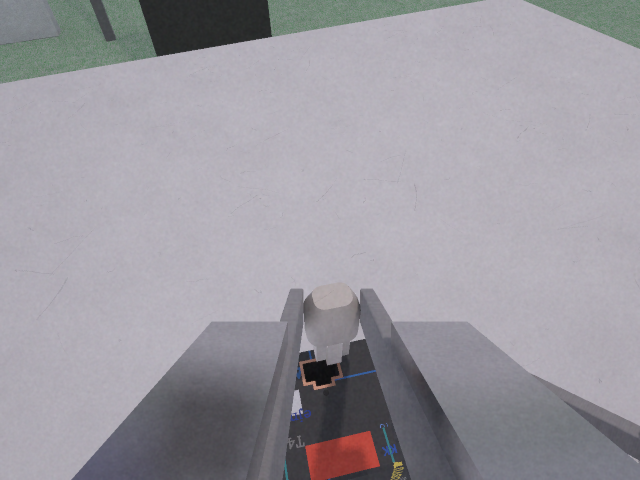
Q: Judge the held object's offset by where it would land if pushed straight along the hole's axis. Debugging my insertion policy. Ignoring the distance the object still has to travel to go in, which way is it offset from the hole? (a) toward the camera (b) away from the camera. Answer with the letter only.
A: b
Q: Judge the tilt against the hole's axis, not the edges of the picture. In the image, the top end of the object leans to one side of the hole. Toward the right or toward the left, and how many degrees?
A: Toward the right, 2°
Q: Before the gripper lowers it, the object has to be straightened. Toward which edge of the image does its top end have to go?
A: Left
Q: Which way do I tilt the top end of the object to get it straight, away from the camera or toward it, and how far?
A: Away from the camera, 2 degrees
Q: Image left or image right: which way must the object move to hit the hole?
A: Image left
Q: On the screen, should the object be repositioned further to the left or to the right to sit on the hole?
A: It should be repositioned further to the left.
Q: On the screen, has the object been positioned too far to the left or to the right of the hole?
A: It has been positioned too far to the right.
